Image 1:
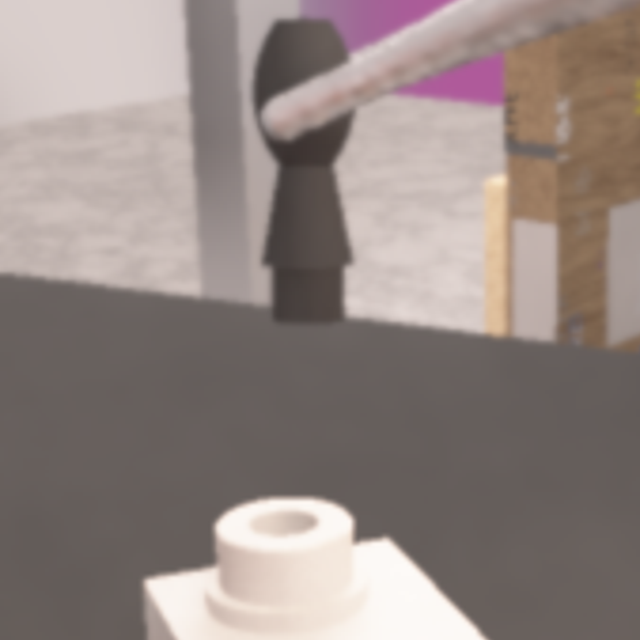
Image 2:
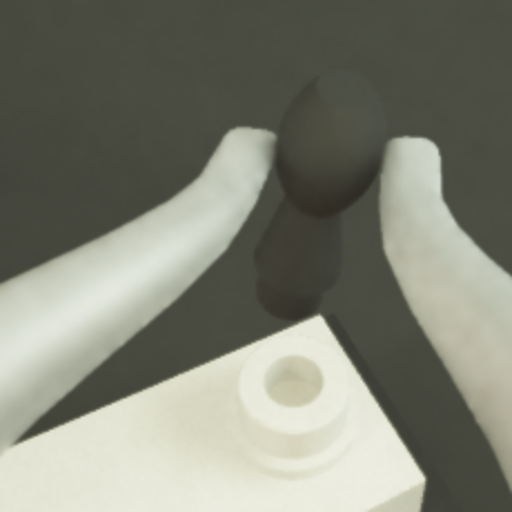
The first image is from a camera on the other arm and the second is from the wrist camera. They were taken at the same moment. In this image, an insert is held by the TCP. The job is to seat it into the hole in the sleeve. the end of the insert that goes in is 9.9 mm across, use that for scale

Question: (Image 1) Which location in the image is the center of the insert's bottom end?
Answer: (308, 320)
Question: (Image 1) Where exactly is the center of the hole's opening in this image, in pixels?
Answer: (284, 523)
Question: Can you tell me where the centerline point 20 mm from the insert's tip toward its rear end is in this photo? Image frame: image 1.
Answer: (306, 170)
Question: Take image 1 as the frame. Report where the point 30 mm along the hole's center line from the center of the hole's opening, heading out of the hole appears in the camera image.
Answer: (274, 316)
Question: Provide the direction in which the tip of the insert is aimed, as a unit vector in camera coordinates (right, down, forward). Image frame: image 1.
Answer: [0.01, 0.99, 0.14]
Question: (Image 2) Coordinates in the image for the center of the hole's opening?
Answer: (293, 380)
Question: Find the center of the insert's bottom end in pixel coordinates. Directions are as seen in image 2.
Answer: (288, 293)
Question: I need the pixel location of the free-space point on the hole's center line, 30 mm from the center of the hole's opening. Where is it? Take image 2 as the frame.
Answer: (295, 266)
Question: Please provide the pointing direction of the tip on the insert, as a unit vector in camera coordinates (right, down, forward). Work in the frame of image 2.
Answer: [-0.22, 0.75, 0.62]
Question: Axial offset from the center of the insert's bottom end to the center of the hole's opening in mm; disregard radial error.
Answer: 30 mm
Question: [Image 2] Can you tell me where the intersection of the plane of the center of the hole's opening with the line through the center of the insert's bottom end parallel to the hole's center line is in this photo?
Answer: (287, 406)
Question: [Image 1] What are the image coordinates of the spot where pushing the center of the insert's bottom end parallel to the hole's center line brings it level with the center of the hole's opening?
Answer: (317, 526)
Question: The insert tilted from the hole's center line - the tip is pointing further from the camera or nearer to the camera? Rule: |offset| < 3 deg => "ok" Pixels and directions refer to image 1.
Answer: Nearer
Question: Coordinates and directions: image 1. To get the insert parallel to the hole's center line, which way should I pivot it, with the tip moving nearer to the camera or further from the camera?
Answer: Further
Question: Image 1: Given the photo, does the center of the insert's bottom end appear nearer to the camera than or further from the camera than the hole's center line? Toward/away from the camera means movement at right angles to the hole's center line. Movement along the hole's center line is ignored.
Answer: Nearer
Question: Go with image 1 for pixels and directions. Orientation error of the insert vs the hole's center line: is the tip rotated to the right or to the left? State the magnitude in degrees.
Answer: 1 deg left
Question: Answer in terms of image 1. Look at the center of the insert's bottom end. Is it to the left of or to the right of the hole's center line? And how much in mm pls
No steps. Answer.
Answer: 5 mm right
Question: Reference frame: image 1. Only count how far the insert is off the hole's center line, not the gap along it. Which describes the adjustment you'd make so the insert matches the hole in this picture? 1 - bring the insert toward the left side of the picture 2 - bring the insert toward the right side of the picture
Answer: 1
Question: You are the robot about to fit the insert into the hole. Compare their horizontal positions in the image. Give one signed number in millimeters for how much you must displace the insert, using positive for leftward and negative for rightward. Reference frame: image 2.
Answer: -1 mm
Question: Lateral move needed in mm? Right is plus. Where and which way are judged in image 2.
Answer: 1 mm
